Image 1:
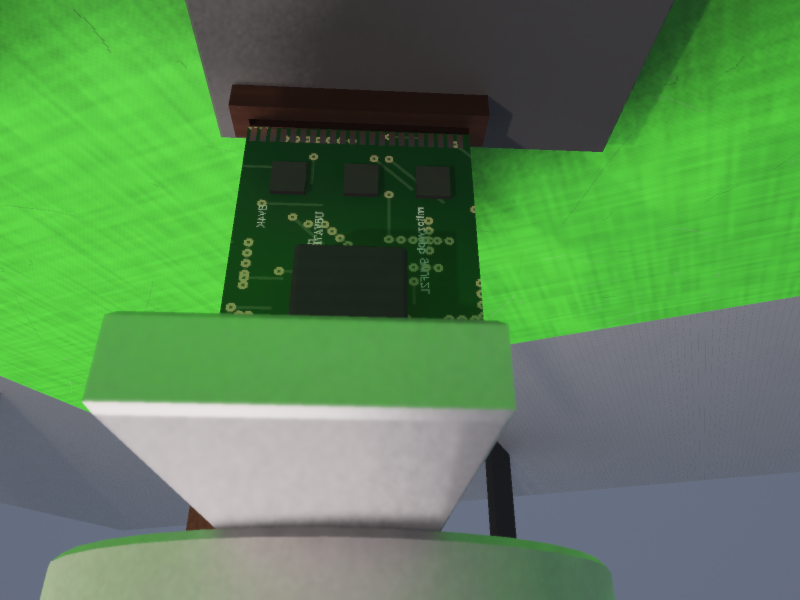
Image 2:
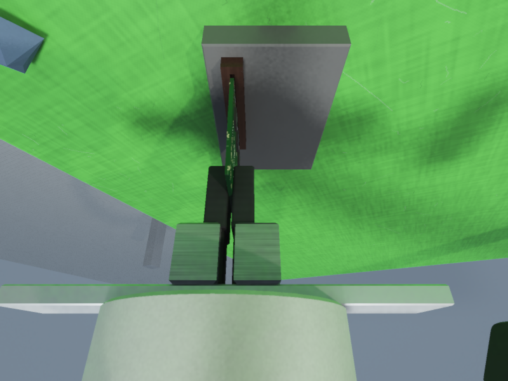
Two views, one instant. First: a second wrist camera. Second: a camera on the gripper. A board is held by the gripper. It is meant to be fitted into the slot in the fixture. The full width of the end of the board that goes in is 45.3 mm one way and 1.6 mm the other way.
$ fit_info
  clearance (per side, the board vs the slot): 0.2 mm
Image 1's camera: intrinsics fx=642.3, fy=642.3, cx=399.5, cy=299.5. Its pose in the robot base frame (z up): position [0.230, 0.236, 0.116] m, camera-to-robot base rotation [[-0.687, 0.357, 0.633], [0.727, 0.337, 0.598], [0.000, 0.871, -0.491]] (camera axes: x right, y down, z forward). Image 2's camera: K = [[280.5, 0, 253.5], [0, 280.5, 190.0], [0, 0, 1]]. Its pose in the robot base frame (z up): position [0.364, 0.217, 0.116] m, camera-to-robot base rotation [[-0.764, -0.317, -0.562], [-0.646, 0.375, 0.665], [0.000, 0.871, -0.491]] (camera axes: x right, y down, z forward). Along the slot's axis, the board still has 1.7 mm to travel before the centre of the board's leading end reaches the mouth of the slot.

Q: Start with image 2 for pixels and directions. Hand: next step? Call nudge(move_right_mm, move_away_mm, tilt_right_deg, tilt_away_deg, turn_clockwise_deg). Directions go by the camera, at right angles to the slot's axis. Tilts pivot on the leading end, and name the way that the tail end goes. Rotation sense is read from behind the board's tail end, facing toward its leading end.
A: nudge(0.0, 0.1, 0, 0, 0)
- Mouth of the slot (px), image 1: x=360, y=126
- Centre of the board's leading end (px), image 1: x=359, y=132
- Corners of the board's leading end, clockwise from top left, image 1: x=249, y=126, x=467, y=133, x=466, y=139, x=250, y=131
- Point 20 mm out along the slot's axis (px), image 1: x=357, y=203
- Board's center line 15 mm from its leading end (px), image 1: x=357, y=189
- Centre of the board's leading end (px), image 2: x=235, y=117
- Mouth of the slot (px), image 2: x=235, y=115
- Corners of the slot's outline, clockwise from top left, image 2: x=229, y=74, x=234, y=74, x=239, y=145, x=235, y=145
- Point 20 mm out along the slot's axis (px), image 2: x=233, y=148
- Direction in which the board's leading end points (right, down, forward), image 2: [0.00, -0.87, 0.49]
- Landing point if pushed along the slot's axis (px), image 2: x=235, y=115
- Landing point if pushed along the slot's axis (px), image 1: x=359, y=126

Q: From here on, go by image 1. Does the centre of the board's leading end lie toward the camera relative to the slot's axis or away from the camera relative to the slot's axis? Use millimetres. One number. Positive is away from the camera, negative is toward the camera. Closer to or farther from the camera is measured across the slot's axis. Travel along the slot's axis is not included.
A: 0.0
